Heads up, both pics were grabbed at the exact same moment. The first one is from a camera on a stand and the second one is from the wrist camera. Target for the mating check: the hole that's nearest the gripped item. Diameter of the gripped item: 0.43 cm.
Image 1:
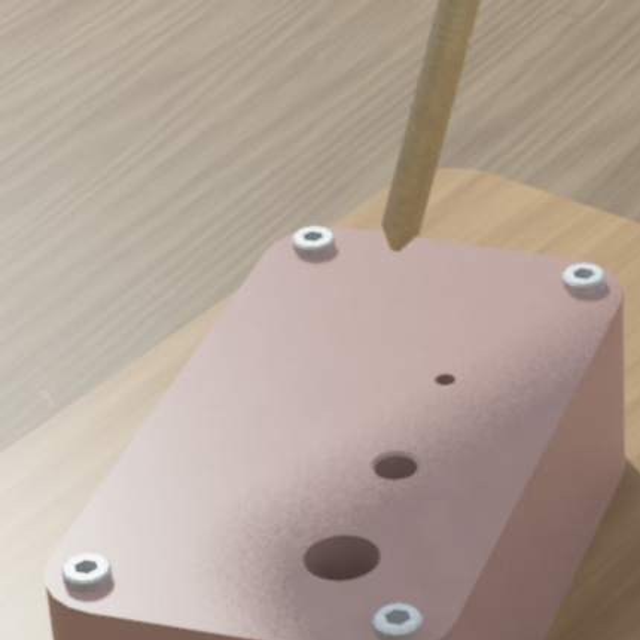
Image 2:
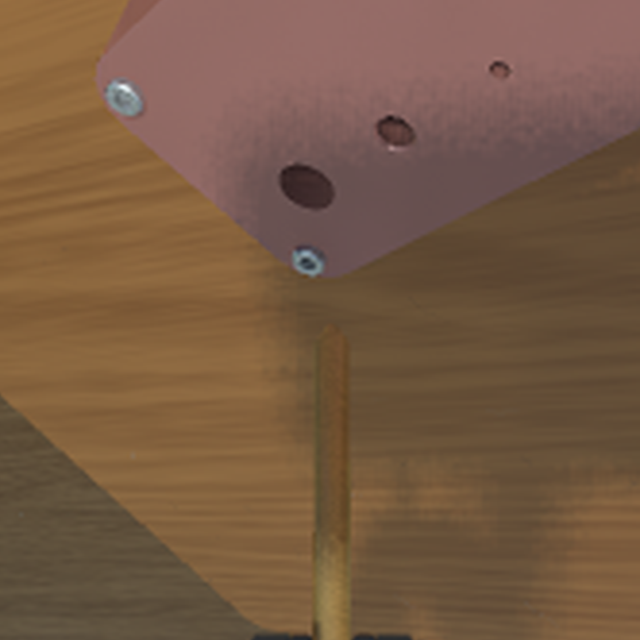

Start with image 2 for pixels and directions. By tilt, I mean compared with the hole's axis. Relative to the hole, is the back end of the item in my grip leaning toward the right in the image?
Yes
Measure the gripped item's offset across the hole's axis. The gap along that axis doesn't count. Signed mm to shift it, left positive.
1 mm
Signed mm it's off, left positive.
-1 mm
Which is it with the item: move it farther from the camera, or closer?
Move it closer to the camera, 2 mm.
